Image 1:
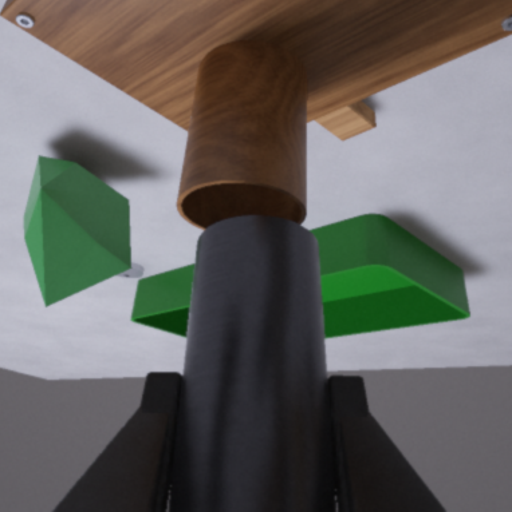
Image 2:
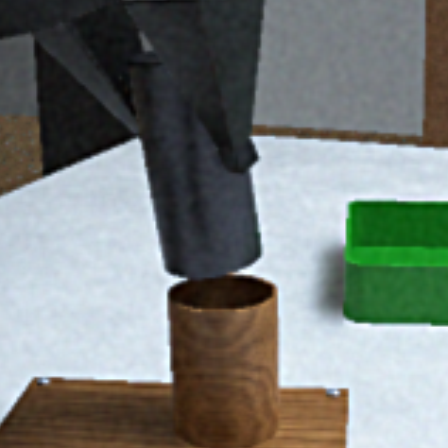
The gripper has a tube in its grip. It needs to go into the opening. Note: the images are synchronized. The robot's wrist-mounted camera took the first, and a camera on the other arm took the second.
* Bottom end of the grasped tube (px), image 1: [257, 248]
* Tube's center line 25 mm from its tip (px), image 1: [255, 350]
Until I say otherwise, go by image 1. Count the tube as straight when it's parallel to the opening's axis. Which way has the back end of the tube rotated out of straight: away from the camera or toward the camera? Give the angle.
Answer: Toward the camera, 7°
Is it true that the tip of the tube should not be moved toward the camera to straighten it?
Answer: No
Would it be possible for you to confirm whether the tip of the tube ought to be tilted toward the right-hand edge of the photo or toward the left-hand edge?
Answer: It ought to be tilted toward the right-hand edge.
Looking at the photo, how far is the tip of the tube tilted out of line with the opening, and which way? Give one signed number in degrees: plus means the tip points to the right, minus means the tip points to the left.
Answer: -2°
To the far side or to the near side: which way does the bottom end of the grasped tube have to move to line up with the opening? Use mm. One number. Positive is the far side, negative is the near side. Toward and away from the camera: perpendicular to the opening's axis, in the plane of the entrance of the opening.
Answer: 0
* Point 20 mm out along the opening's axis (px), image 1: [235, 288]
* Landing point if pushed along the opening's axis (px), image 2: [213, 287]
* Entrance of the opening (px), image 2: [222, 291]
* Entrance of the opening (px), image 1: [241, 212]
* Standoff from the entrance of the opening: 9 mm
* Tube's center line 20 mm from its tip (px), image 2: [202, 196]
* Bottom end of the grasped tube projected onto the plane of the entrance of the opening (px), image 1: [259, 214]
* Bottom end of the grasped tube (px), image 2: [213, 258]
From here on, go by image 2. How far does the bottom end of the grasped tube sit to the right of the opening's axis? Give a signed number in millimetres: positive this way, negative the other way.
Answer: -3
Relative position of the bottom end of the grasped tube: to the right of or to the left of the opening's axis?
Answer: Left
